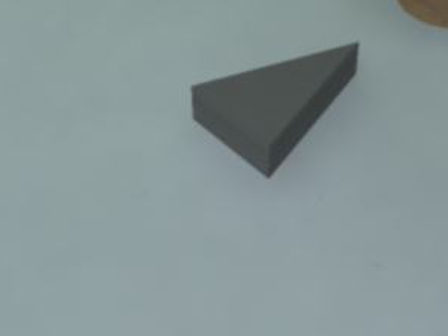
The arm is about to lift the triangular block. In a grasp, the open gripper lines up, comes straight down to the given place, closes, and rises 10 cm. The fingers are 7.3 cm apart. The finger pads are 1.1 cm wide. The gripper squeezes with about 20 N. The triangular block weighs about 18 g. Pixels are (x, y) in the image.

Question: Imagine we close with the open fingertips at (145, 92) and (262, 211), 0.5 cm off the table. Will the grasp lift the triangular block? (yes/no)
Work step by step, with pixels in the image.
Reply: Way in: clear.
Between the pads: nothing. They close 0.4 cm to the side of it.
Answer: no
